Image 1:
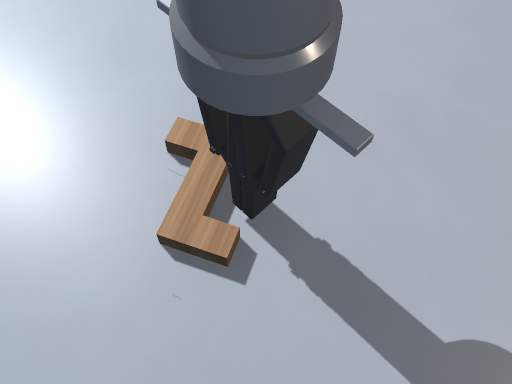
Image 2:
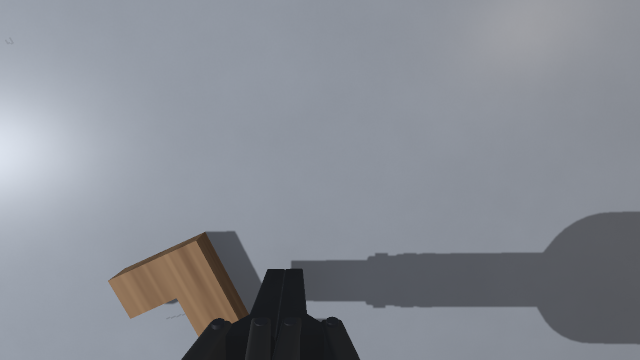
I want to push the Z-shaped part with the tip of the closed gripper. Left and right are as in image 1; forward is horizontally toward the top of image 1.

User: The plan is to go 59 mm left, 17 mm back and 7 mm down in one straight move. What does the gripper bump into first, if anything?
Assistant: The Z-shaped part
